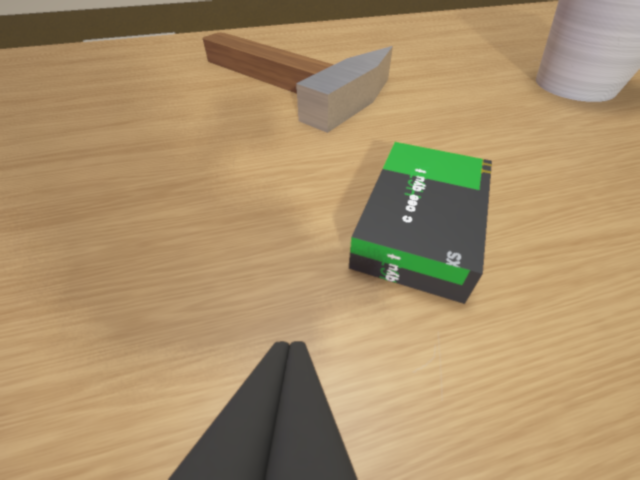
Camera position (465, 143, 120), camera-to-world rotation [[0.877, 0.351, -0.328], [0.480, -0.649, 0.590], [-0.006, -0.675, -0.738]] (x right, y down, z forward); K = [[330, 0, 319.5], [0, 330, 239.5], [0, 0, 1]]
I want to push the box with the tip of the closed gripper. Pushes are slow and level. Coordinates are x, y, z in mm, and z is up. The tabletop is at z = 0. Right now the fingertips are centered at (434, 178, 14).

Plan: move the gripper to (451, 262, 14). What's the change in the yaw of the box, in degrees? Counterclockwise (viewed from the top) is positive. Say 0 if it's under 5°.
0

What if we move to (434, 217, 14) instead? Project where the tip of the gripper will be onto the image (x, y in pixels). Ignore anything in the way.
(341, 270)

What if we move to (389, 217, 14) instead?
(250, 231)

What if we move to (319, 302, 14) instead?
(243, 115)
